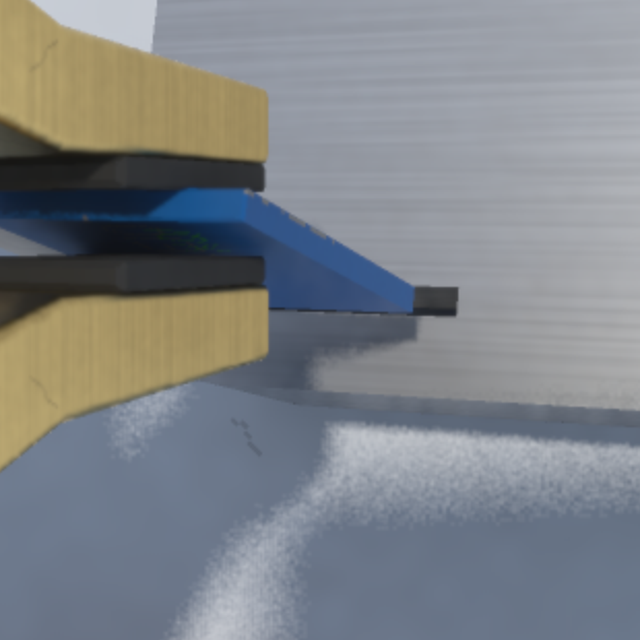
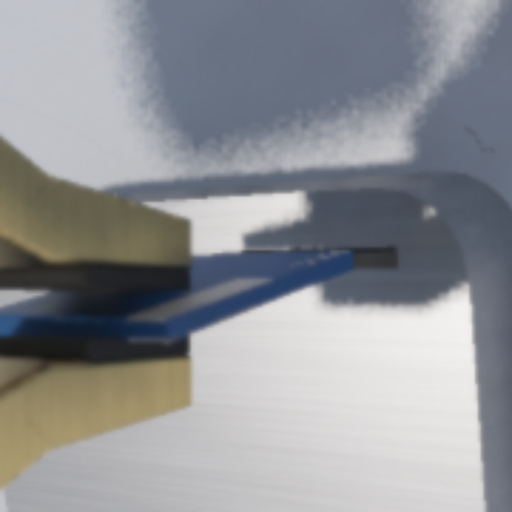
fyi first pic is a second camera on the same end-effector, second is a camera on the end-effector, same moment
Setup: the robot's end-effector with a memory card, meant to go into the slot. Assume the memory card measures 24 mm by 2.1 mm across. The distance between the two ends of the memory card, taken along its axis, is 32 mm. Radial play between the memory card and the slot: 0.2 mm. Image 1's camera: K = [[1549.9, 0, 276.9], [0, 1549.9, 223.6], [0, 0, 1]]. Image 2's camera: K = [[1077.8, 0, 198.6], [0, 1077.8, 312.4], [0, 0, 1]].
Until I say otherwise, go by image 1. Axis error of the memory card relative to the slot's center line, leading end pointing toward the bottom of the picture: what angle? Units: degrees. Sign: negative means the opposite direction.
1
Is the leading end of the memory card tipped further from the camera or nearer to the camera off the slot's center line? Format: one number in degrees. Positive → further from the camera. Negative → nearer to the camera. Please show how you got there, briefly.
If it were straight, the memory card would be seen about 27° from end-on
It's seen about 26° from end-on
Its rear end leans 27 - 26 = 1° nearer to the camera, so its leading end points further from the camera
Answer: 1
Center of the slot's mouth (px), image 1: (324, 297)
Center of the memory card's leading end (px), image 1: (275, 295)
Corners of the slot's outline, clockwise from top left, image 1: (203, 279), (458, 287), (456, 317), (200, 307)
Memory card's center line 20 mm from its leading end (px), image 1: (162, 243)
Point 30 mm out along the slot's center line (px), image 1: (158, 228)
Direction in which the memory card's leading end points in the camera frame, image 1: [0.40, 0.22, 0.89]
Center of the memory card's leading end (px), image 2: (260, 261)
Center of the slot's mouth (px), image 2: (305, 259)
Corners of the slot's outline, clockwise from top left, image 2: (222, 251), (396, 246), (398, 268), (224, 271)
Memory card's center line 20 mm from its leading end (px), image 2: (149, 299)
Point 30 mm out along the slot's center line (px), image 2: (152, 309)
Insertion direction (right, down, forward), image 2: [0.58, -0.20, 0.79]
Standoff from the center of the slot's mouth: 9.9 mm
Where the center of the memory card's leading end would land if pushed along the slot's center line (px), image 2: (304, 247)
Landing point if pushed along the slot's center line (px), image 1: (322, 313)
